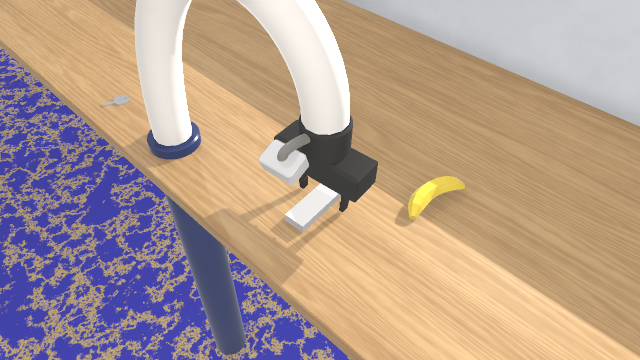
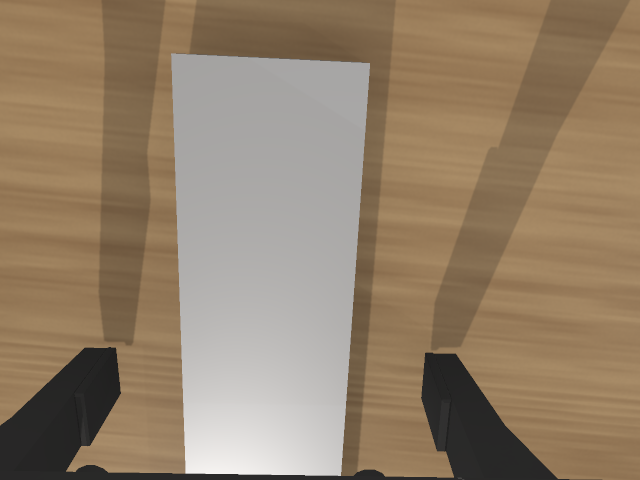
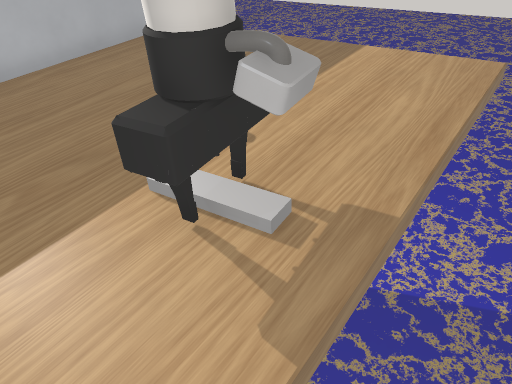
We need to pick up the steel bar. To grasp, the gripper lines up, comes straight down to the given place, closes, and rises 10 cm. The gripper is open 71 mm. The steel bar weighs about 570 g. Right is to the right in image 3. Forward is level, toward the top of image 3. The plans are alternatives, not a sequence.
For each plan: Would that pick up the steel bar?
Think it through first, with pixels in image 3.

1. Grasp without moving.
Open fingertips: (193, 217) and (237, 177)
Their height above the table: 5 mm
Way in: clear.
The fingers overlap it by 9 mm from their tips.
Width at the pads: 35 mm
Once gripped, the pads press on it head-on.
Weight: about 570 g
Center of mass: (215, 193), 1 mm horizontally from the middle of where it's gripped
The pads can hold that.
Answer: Yes.

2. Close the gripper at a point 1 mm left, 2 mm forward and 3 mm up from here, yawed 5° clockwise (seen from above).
Open fingertips: (189, 212) and (238, 175)
Their height above the table: 8 mm
Way in: clear.
The fingers overlap it by 7 mm from their tips.
Width at the pads: 35 mm
Once gripped, the pads press on it head-on.
Weight: about 570 g
Center of mass: (215, 193), 1 mm horizontally from the middle of where it's gripped
The pads can hold that.
Answer: Yes.

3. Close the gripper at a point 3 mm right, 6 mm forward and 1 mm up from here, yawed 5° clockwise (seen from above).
Open fingertips: (194, 211) and (242, 174)
Their height above the table: 6 mm
Way in: clear.
The fingers overlap it by 9 mm from their tips.
Width at the pads: 35 mm
Once gripped, the pads press on it head-on.
Weight: about 570 g
Center of mass: (215, 193), 1 mm horizontally from the middle of where it's gripped
The pads can hold that.
Answer: Yes.

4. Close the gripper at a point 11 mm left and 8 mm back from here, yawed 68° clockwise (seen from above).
Open fingertips: (167, 200) and (241, 203)
Their height above the table: 5 mm
Way in: a finger hits the steel bar at (243, 191).
Answer: No.

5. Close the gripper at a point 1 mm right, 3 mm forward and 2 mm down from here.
Open fingertips: (195, 217) and (238, 178)
Their height above the table: 3 mm
Way in: clear.
The fingers overlap it by 12 mm from their tips.
Width at the pads: 35 mm
Once gripped, the pads press on it head-on.
Weight: about 570 g
Center of mass: (215, 193), 1 mm horizontally from the middle of where it's gripped
The pads can hold that.
Answer: Yes.

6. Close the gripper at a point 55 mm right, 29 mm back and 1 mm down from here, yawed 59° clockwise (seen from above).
Open fingertips: (236, 215) and (317, 212)
Their height above the table: 4 mm
Way in: a finger hits the steel bar at (234, 208).
Answer: No.

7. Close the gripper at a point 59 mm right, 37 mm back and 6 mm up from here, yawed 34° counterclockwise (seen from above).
Open fingertips: (276, 189) and (286, 239)
Their height above the table: 11 mm
Way in: clear.
The fingers overlap it by 4 mm from their tips.
They meet a corner or a slope.
That's too steep for friction to hold.
Answer: No.

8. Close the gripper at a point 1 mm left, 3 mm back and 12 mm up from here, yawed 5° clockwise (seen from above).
Open fingertips: (186, 207) and (237, 170)
Their height above the table: 17 mm
Way in: clear.
Between the pads: nothing. They close 3 mm short of it.
Answer: No.
